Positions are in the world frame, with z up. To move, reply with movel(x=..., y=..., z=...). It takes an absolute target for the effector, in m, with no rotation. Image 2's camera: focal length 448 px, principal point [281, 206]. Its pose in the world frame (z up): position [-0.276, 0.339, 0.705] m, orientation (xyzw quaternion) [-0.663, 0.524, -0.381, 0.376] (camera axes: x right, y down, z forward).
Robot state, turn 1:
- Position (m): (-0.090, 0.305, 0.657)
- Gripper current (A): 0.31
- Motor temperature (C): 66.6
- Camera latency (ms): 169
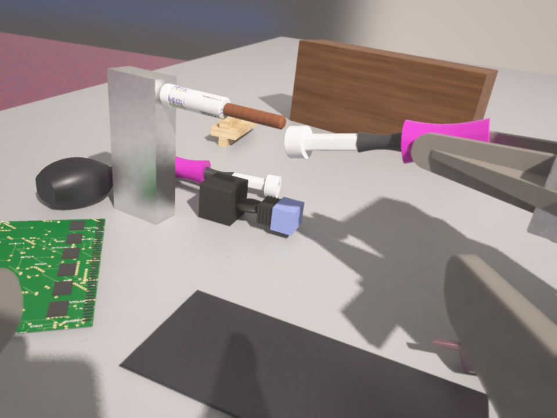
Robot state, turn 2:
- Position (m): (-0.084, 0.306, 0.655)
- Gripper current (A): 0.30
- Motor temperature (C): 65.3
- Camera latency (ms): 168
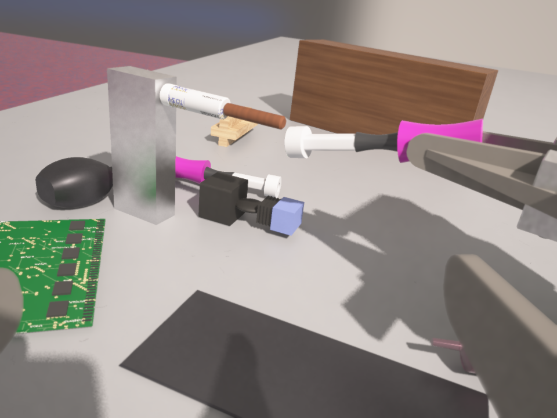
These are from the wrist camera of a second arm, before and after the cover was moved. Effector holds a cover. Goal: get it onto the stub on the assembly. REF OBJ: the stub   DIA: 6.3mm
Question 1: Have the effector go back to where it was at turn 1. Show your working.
Now at (-0.084, 0.306, 0.655)
Move by (-0.006, -0.001, 0.002)
x: -0.084 - 0.006 = -0.090
y: 0.306 - 0.001 = 0.305
z: 0.655 + 0.002 = 0.657
So: movel(x=-0.090, y=0.305, z=0.657)
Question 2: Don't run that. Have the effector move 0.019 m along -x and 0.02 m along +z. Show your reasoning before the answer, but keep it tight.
Now at (-0.084, 0.306, 0.655)
Move by (-0.019, 0.000, 0.020)
x: -0.084 - 0.019 = -0.103
y: 0.306 + 0.000 = 0.306
z: 0.655 + 0.020 = 0.675
So: movel(x=-0.103, y=0.306, z=0.675)
